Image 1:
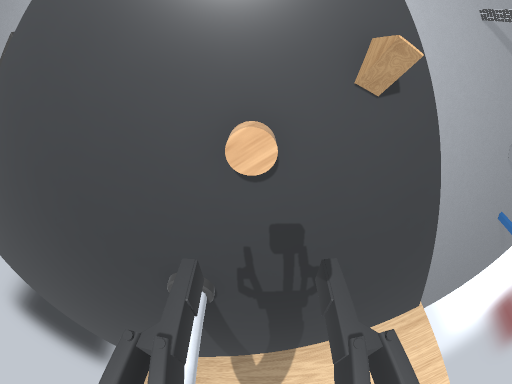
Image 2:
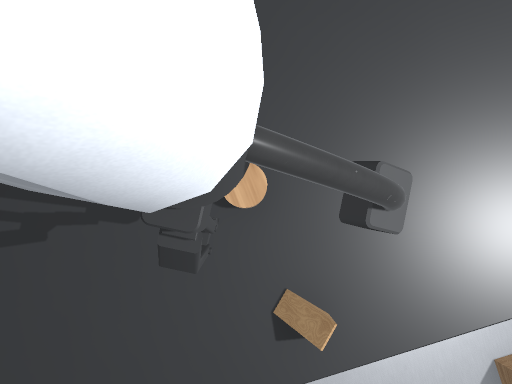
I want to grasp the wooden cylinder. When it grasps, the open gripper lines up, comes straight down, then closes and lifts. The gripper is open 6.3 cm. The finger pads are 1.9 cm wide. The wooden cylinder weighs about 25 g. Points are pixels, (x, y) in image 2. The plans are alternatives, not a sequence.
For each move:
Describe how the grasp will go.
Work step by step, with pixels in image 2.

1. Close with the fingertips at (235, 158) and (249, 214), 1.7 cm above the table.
Way in: clear.
The fingers overlap it by 0.5 cm from their tips.
Width at the pads: 4.8 cm
Once gripped, the pads press on it head-on.
Weight: about 25 g
Center of mass: (244, 185), 0.2 cm horizontally from the middle of where it's gripped
The pads can hold that.
Answer: It's held firmly, and lifts cleanly.

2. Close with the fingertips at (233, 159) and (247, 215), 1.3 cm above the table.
Way in: clear.
The fingers overlap it by 0.9 cm from their tips.
Width at the pads: 4.8 cm
Once gripped, the pads press on it head-on.
Weight: about 25 g
Center of mass: (244, 185), 0.5 cm horizontally from the middle of where it's gripped
The pads can hold that.
Answer: It's held firmly, and lifts cleanly.

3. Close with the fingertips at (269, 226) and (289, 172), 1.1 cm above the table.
Way in: clear.
Between the pads: nothing. They close 0.8 cm to the side of it.
Answer: The fingers miss it, and close on air.
